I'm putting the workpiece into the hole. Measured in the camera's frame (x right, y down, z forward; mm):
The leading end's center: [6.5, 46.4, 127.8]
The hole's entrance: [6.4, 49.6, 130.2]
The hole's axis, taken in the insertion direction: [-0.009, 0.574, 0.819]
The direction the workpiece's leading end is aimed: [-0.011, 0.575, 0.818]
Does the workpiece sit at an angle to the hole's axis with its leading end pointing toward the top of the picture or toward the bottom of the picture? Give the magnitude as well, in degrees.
0°

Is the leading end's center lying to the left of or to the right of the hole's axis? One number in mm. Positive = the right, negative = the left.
0.1

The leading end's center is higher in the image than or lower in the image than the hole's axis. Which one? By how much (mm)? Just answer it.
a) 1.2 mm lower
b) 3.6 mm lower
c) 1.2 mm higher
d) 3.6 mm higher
c
